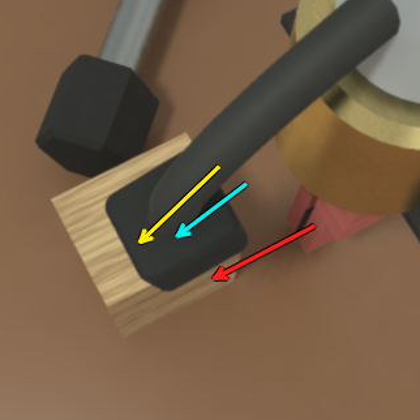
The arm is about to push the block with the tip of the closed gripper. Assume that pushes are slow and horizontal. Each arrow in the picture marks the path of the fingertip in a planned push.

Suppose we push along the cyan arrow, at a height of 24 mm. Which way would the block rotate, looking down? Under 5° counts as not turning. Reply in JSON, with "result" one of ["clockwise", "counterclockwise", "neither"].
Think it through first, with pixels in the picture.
The push goes from [245, 184] to [177, 235].
In the picture, it goes mostly left.
The center of mass is at [152, 244]. Projected to the push's height, it's at [153, 253].
The push's line passes through the center of mass.
Pushing left, through the center of mass, slides it with almost no turn.
Answer: {"result": "neither"}
